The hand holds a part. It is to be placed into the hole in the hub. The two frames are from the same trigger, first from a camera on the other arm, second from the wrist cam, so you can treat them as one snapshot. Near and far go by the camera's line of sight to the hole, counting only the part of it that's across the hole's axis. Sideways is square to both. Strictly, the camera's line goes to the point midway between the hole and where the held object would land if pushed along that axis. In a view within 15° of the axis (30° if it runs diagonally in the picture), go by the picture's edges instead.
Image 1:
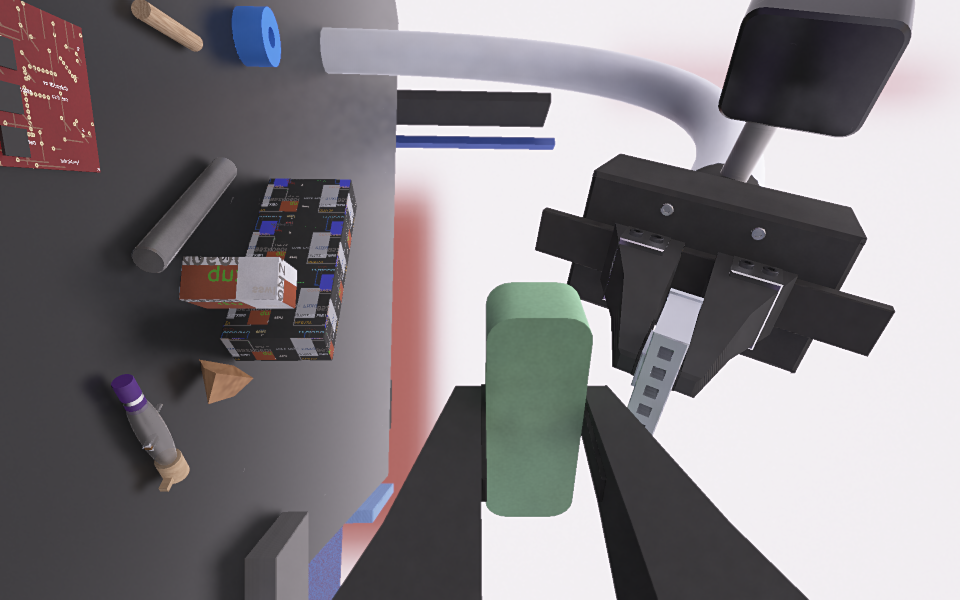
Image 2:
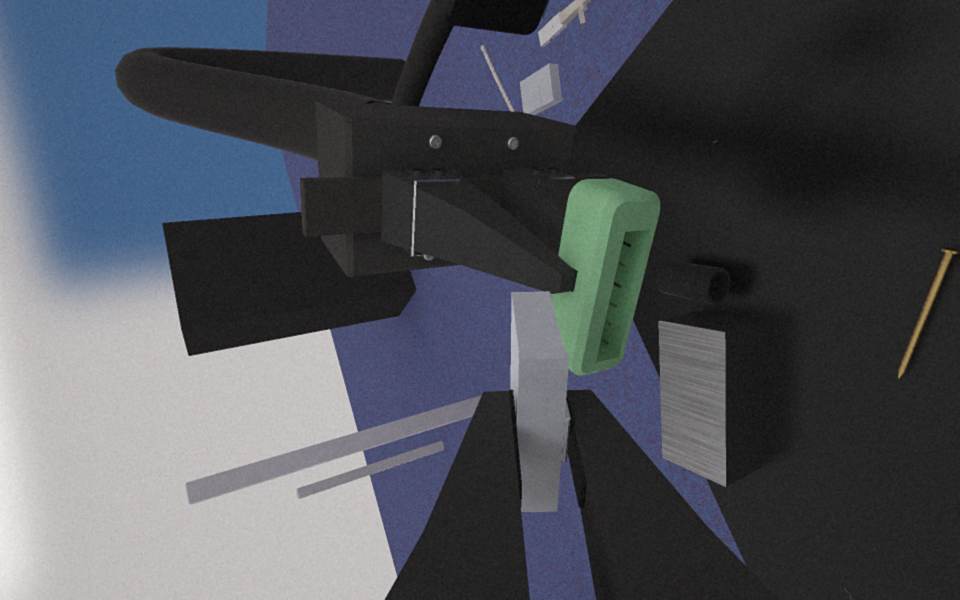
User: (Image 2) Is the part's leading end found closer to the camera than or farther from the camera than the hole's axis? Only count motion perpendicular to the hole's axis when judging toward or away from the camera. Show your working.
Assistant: Image 2: leading end at (528, 361), hole at (621, 299)
Image 1: leading end at (647, 401), hole at (519, 389)
Let g be the gap along the axis, d the offset away from image 2's camera, and s the offset downward in image 2
s ≈ 27.5 mm
In image 2 it looks -10.4 mm out along the axis: 0.78 g + 0.62 d - 0.08 s = -10.4
In image 1 it looks -6.2 mm out along the axis: 0.64 g - 0.38 d - 0.67 s = -6.2
Solving: g = 6.4 mm, d = -21.3 mm
Answer: Closer
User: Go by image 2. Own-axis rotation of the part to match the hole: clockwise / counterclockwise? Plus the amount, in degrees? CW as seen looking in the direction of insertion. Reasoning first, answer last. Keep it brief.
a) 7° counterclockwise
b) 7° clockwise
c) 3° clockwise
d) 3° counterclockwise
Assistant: Across its leading end, its midline runs from (510, 362) to (545, 361)
Matched to the hole, that would run from (510, 360) to (545, 363)
So it's rolled about 7° counterclockwise
Answer: b
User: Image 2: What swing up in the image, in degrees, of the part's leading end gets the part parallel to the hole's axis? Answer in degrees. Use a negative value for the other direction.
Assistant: -19
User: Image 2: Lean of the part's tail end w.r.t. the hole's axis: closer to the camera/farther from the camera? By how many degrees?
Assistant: 21° closer
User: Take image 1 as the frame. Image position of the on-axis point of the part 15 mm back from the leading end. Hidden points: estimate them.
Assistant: (658, 372)
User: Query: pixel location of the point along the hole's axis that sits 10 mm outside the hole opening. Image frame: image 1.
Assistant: (516, 363)
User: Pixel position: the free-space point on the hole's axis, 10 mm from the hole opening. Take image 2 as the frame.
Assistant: (648, 315)
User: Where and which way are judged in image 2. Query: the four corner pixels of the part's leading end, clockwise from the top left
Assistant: (511, 291), (549, 290), (542, 422), (509, 423)
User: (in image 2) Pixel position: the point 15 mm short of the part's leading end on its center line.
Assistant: (534, 402)
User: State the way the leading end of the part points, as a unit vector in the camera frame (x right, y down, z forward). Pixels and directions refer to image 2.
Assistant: [0.00, -0.48, 0.88]
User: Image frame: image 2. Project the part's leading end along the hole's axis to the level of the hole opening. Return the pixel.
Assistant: (514, 348)
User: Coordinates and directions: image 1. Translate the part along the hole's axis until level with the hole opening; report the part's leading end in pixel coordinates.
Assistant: (655, 418)
